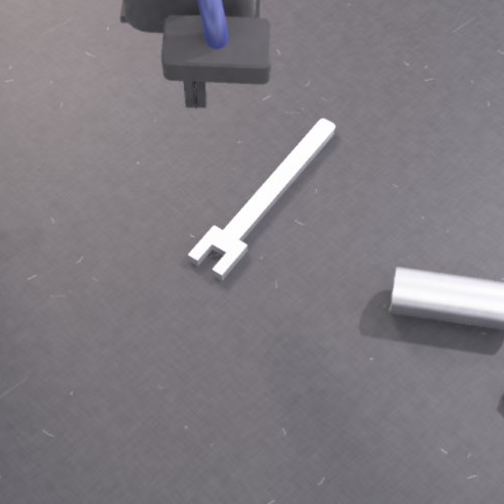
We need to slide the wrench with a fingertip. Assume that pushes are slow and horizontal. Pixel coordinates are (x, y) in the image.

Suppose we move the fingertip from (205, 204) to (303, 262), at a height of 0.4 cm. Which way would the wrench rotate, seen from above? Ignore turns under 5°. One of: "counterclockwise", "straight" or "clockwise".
counterclockwise
